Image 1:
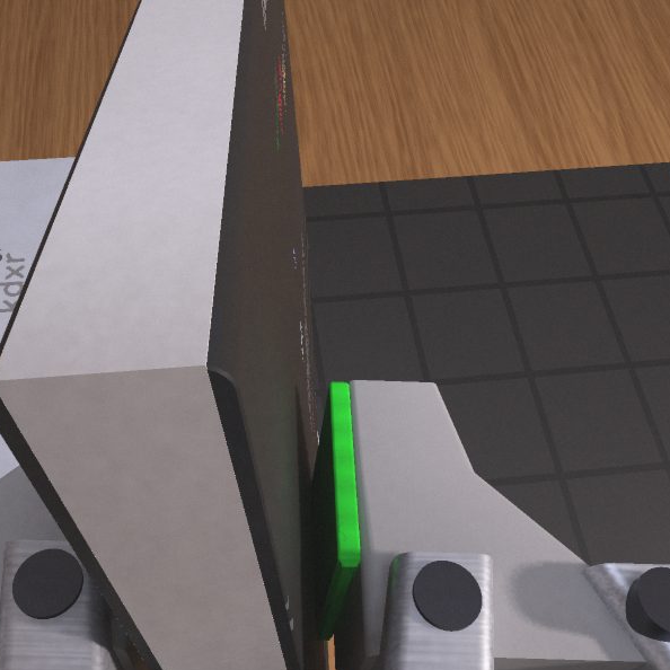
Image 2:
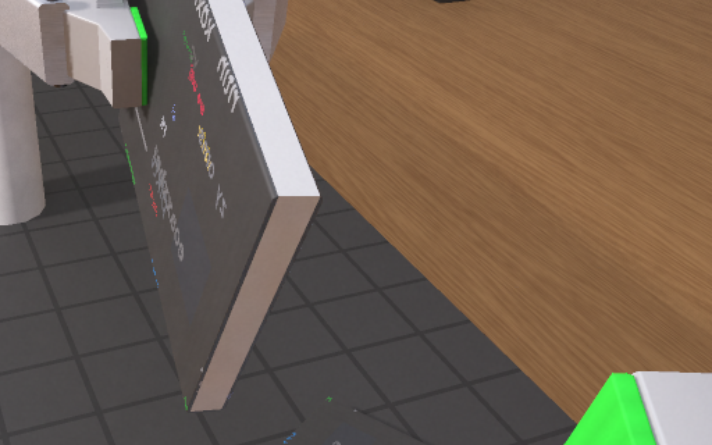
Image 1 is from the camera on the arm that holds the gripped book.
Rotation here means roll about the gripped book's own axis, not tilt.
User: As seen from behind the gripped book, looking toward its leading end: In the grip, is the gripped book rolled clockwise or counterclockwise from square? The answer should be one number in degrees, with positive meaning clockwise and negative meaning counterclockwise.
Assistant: -9
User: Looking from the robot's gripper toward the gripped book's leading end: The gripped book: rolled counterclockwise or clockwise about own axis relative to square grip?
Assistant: counterclockwise
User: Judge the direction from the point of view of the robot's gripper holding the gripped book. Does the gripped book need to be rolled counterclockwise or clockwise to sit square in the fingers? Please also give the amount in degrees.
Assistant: clockwise, 9 degrees
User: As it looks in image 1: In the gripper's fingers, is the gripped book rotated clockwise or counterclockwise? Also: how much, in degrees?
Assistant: counterclockwise, 9 degrees
